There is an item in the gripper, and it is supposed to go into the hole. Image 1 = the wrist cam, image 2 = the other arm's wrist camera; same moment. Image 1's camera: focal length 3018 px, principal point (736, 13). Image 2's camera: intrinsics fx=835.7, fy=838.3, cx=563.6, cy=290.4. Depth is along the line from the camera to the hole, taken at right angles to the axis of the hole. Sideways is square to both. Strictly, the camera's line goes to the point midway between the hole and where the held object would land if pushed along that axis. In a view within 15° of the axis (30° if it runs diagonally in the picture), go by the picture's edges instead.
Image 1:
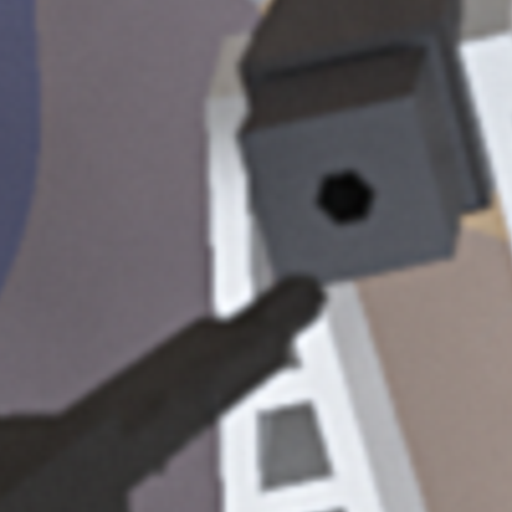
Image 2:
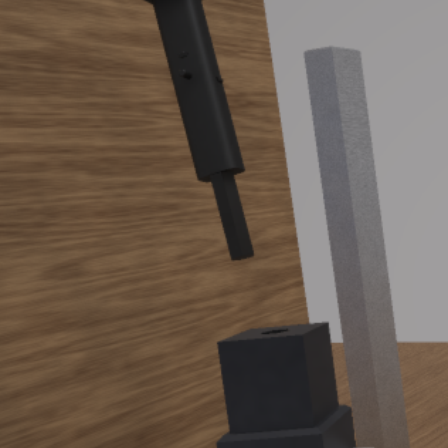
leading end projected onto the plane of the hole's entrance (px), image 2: (253, 335)
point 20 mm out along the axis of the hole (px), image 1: (312, 295)
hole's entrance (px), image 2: (275, 331)
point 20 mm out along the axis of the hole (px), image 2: (257, 199)
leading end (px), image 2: (242, 257)
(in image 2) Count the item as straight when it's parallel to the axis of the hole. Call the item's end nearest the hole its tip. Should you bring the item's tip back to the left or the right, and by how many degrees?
The left, 6°
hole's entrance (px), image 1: (345, 197)
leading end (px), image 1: (303, 297)
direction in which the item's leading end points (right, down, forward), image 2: [0.26, 0.96, -0.04]
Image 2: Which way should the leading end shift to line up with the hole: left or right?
right
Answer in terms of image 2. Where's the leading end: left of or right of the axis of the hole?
left
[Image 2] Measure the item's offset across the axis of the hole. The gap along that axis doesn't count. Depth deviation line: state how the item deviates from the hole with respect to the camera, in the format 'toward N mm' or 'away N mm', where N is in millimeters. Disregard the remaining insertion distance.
toward 2 mm
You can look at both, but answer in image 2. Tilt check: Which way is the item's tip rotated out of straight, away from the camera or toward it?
The tip is rotated 12° toward the camera.
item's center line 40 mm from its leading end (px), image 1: (60, 476)
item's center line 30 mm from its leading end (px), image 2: (192, 62)
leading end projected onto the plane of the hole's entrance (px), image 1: (322, 240)
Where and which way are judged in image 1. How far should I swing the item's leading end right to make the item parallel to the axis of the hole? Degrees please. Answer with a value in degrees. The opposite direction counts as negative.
-13
